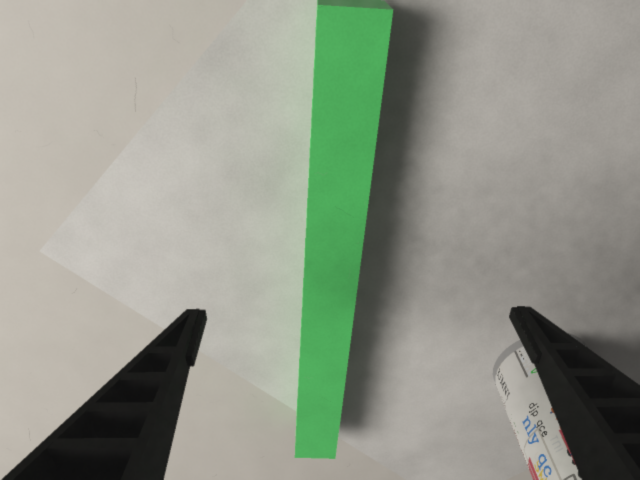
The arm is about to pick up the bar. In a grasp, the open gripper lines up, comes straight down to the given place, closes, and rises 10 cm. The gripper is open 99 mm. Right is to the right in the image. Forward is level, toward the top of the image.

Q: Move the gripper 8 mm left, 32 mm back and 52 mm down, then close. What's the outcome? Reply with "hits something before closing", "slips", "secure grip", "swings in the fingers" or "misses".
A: secure grip

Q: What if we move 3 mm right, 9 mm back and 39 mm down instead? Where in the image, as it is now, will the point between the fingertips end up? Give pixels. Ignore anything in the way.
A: (358, 264)

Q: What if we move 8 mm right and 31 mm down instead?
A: (374, 257)

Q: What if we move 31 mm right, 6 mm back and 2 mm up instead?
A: (451, 330)

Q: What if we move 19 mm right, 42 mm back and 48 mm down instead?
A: (387, 311)

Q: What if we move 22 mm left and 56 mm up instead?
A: (280, 476)

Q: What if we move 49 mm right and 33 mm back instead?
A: (487, 379)

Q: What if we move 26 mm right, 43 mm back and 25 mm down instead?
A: (412, 351)
